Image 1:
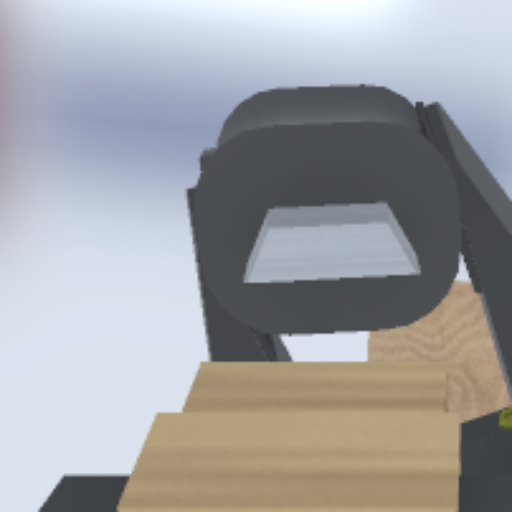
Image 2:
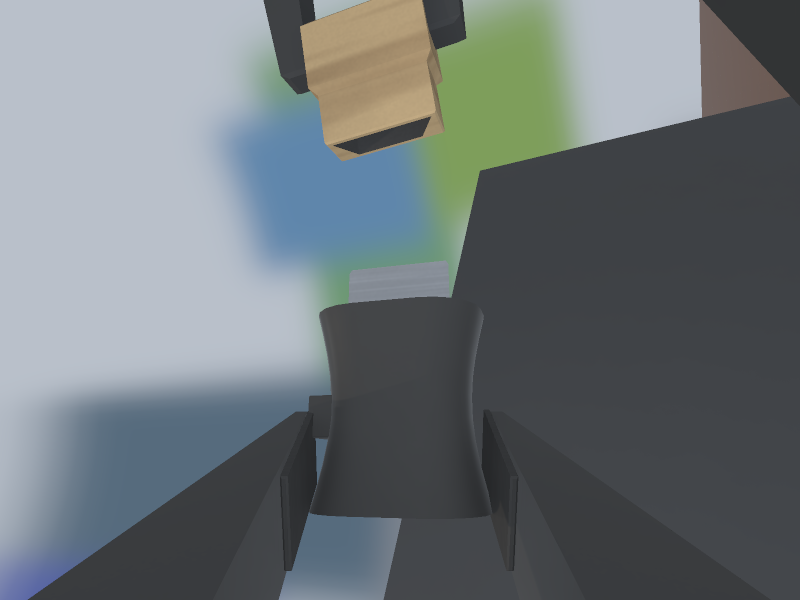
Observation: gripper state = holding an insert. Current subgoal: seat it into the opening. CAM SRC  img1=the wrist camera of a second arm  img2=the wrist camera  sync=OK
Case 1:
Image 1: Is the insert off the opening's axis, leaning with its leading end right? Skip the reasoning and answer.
Yes
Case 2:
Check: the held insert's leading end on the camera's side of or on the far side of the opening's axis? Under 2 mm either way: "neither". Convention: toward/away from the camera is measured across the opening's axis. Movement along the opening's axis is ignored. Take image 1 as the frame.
Camera's side
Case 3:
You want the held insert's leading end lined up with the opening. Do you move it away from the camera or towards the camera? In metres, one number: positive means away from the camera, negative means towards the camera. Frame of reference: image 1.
0.004
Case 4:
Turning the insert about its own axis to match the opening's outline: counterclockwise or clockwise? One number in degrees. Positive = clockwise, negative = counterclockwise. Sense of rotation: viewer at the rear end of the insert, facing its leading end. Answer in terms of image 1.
-1.0
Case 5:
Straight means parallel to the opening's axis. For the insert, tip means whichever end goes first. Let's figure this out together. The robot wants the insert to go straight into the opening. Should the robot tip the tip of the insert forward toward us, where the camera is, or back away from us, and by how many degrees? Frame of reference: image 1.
Back away from us, 10.2 degrees.
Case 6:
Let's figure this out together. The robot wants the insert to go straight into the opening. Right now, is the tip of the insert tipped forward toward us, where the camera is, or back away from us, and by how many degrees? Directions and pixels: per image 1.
Forward toward us, 10.2 degrees.
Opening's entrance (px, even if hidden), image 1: [328, 402]
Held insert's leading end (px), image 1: [330, 252]
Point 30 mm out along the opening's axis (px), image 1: [351, 283]
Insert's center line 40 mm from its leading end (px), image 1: [328, 188]
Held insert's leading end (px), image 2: [401, 270]
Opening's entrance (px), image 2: [385, 138]
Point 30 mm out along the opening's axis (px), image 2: [406, 269]
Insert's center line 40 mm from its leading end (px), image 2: [402, 463]
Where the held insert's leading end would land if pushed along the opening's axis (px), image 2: [382, 149]
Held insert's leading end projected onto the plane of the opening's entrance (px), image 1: [303, 363]
